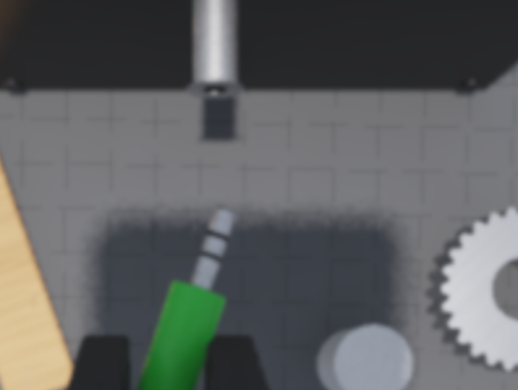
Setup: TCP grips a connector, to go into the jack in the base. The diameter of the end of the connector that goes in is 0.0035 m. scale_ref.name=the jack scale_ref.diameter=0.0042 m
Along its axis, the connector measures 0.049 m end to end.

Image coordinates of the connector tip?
(226, 209)
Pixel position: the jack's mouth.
(214, 89)
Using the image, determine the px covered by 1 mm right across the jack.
5.9
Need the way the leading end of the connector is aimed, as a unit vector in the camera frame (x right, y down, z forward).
[0.32, -0.95, -0.03]
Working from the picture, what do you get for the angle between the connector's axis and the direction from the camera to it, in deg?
80 degrees
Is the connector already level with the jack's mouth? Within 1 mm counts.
no
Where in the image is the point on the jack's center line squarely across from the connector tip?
(214, 214)
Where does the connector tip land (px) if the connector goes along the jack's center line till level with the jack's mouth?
(226, 80)
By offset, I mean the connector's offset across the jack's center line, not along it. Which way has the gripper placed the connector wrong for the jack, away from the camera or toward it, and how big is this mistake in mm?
Toward the camera, 5 mm.
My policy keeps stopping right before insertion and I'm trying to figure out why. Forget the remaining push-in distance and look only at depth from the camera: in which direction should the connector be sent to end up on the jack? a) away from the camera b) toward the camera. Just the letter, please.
a
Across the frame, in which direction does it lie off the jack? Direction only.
right
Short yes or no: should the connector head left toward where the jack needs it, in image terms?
Yes
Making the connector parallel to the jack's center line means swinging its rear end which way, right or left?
right
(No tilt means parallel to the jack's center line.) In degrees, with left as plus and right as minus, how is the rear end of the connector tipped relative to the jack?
+19°
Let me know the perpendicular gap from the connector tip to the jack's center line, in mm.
5 mm
